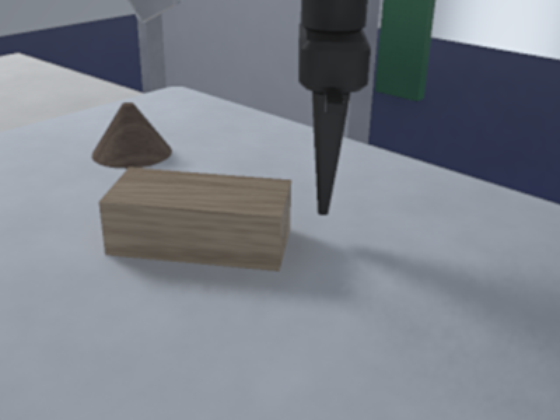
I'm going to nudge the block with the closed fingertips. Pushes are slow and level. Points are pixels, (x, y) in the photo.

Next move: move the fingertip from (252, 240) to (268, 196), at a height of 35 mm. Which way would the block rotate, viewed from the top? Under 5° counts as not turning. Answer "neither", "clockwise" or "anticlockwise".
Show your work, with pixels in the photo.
In the photo, it goes mostly up.
The center of mass is at (200, 216). Projected to the push's height, it's at (199, 201).
The push's line passes right of the center of mass.
Pushing up, right of the center of mass, turns it counterclockwise.
Answer: anticlockwise
